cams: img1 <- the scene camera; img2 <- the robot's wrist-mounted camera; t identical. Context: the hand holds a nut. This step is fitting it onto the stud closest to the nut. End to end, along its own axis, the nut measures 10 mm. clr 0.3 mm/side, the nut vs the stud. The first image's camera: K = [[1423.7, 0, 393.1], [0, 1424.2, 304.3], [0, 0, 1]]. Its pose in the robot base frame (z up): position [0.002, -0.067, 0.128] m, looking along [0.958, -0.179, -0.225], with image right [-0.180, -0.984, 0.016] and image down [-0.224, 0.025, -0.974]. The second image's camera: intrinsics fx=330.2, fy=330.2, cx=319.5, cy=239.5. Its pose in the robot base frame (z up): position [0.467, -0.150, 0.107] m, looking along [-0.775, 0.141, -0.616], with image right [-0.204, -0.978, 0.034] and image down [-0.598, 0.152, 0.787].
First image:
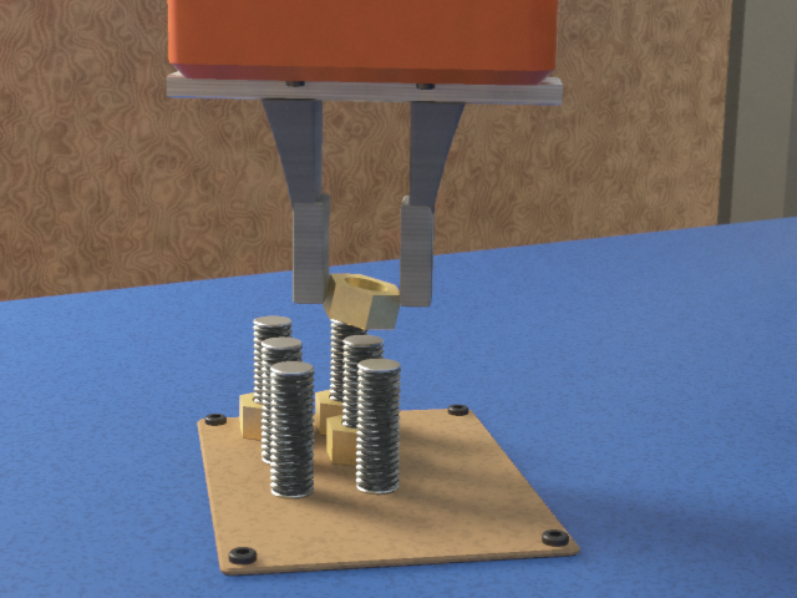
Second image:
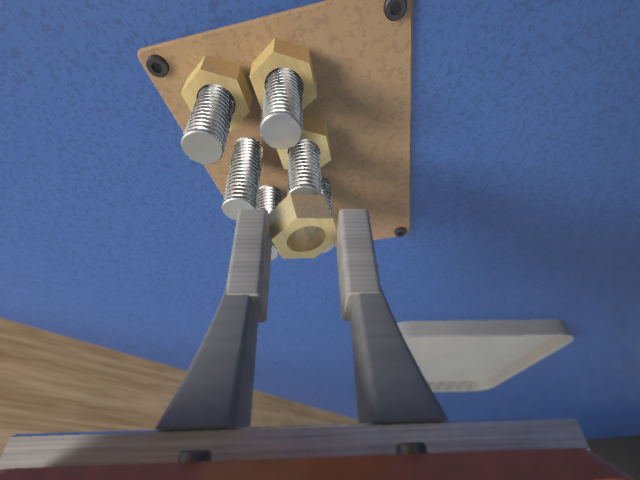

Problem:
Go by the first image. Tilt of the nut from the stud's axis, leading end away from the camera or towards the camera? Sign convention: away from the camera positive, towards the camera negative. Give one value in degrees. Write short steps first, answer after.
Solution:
Leading end at (358, 318)
10 mm back along its center line: (366, 284)
If it were straight, that would be at (358, 283)
The difference has a component of 0.2 px towards the camera
At about 0.75 px/mm, that's 0.2 / 0.75 = 0.3 mm
Its tail end leans asin(0.3 / 10) = 2° that way, so its leading end points away from the camera
So: 2
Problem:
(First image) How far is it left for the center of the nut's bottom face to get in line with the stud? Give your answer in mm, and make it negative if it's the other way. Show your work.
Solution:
Leading end at (358, 318), stud at (363, 339)
Gap along the axis ≈ 6.4 mm
Pushed straight on, it lands at (357, 340)
Its miss has a component of 5.7 px left
Scale that way ≈ 3.52 px/mm
Offset = 5.7 / 3.52 = 1.6 mm
So: -1.6
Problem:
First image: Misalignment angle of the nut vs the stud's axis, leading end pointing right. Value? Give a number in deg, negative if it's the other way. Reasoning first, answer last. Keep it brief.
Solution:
Leading end at (358, 318)
10 mm back along its center line: (366, 284)
If it were straight, that would be at (358, 283)
The difference has a component of 7.5 px right
At about 3.55 px/mm, that's 7.5 / 3.55 = 2.1 mm
Its tail end leans asin(2.1 / 10) = 12° that way, so its leading end points left
So: -12
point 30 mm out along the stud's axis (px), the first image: (364, 235)
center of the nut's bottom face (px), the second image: (299, 215)
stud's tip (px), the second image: (304, 199)
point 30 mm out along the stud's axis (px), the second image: (304, 275)
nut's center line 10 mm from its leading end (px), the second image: (306, 239)
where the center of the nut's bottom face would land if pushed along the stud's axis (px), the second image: (299, 201)
